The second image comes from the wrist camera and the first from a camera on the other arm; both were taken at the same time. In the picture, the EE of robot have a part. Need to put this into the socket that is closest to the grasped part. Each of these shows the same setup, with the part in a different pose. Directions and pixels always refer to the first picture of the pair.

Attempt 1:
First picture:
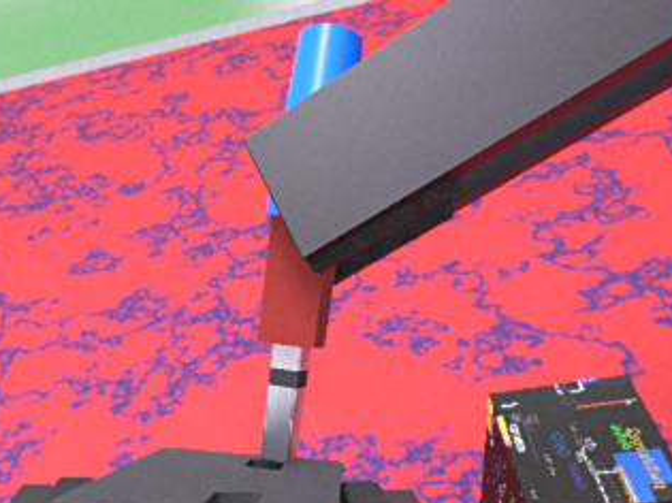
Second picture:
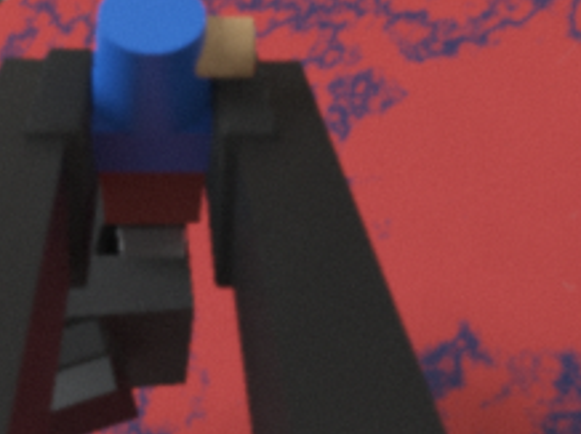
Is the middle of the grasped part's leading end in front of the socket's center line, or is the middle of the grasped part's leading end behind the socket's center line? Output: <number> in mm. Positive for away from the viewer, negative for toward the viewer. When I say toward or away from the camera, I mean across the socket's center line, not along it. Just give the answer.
4.1
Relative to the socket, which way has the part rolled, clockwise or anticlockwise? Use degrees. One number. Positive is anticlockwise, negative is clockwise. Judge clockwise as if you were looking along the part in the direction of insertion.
-4
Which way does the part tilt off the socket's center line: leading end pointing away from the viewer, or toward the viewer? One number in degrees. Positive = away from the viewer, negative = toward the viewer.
1
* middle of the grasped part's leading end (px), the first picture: [278, 457]

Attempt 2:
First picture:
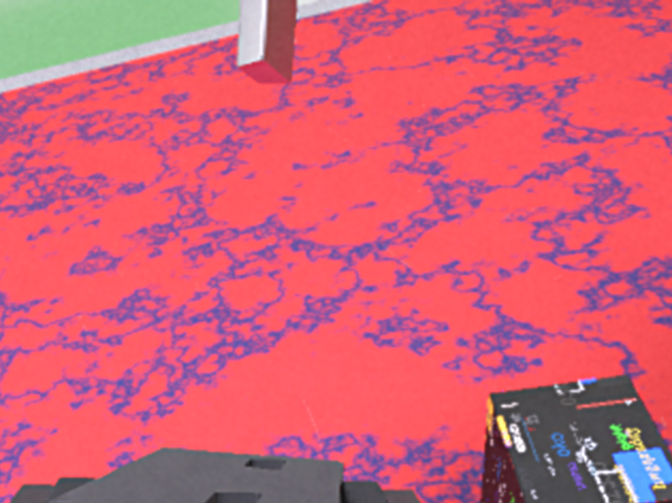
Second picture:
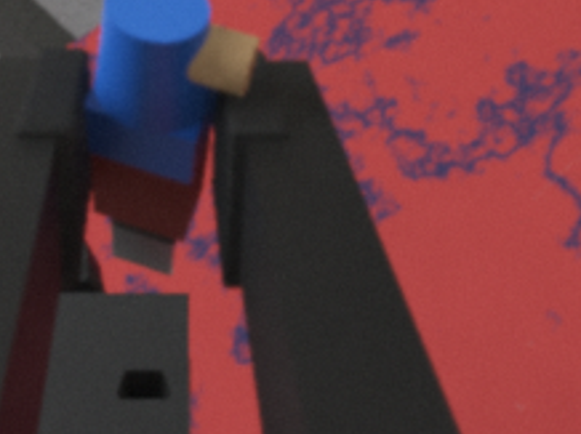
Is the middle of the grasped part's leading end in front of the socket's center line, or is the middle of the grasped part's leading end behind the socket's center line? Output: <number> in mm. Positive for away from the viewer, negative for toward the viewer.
0.8
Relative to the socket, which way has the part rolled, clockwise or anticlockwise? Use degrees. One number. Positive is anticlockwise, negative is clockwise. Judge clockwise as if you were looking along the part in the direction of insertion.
-19
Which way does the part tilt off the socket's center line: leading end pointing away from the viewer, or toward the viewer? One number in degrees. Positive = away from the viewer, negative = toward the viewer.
-1
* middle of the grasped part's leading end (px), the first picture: [262, 74]

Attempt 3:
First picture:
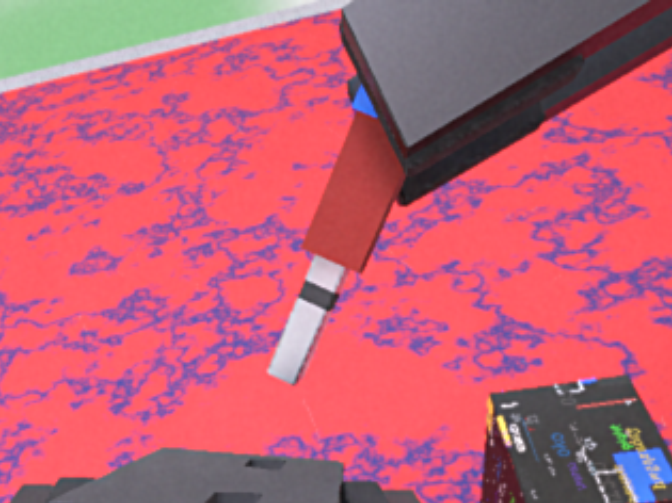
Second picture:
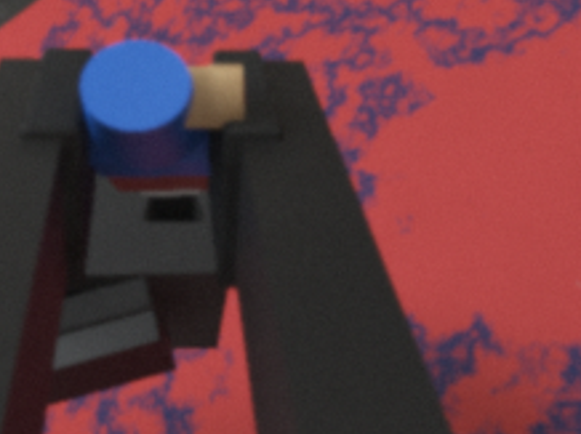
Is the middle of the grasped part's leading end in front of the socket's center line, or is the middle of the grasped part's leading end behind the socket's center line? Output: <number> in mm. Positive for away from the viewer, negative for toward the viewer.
-0.9
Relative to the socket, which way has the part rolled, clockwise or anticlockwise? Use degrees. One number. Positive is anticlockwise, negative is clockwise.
-1
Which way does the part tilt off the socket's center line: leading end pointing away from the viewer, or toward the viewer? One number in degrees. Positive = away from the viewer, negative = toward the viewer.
8
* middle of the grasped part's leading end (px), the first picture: [284, 376]

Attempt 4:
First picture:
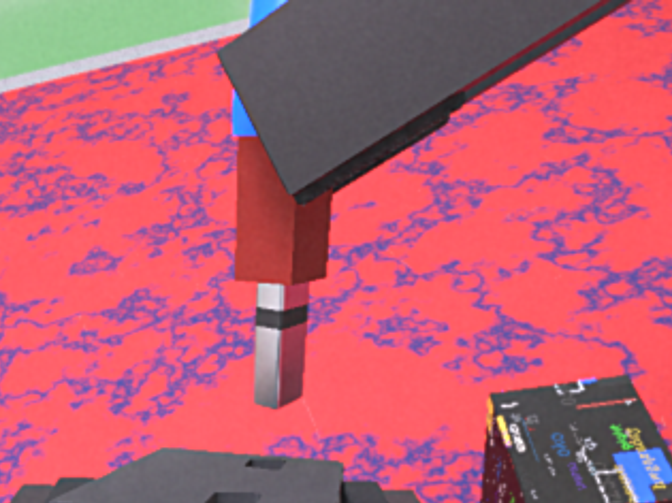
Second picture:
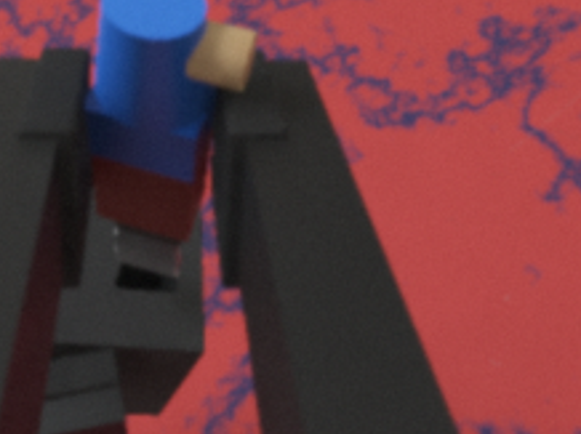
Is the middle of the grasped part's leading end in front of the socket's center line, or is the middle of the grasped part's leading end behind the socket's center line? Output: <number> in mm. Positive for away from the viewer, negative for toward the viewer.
-1.5
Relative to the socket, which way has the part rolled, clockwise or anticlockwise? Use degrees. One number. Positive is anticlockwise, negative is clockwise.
-18
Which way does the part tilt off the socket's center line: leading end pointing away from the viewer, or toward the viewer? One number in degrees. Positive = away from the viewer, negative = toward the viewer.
10
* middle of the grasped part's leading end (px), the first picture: [276, 401]

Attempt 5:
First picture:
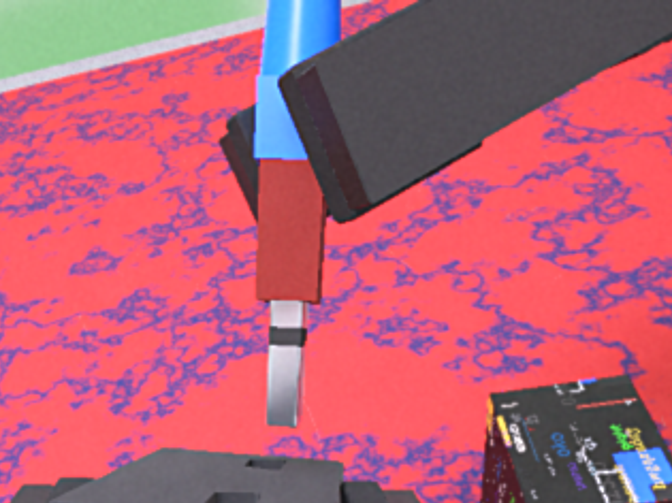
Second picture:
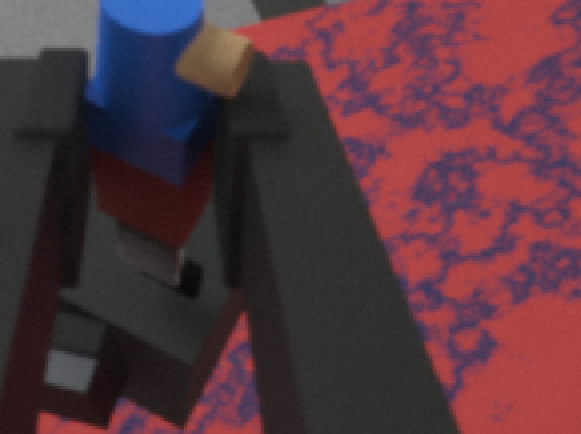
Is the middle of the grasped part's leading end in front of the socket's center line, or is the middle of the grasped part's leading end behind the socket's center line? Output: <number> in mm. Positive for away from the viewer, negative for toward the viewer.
-2.8
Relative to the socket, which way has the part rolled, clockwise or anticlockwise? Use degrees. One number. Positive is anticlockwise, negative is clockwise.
1
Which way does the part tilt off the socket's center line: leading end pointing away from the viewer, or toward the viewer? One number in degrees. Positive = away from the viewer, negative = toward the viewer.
1
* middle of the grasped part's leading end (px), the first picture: [283, 423]

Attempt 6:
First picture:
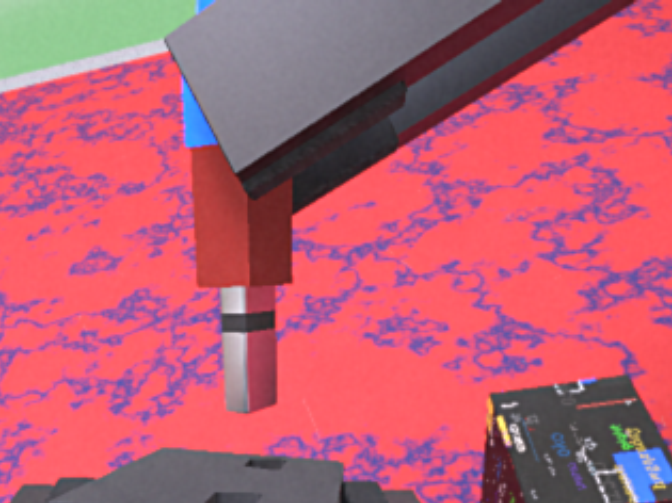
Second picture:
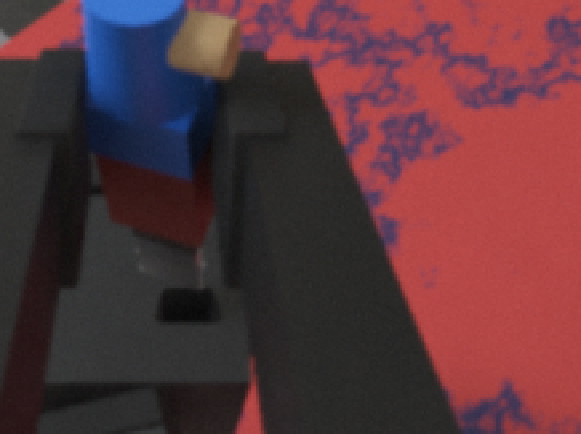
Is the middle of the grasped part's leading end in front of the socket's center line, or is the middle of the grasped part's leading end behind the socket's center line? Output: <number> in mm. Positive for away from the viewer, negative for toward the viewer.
-2.1
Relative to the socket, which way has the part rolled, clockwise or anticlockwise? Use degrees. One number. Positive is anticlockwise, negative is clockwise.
-21
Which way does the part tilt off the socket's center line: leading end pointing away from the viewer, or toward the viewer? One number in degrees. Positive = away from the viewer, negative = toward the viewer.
5
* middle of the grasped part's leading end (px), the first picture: [249, 408]
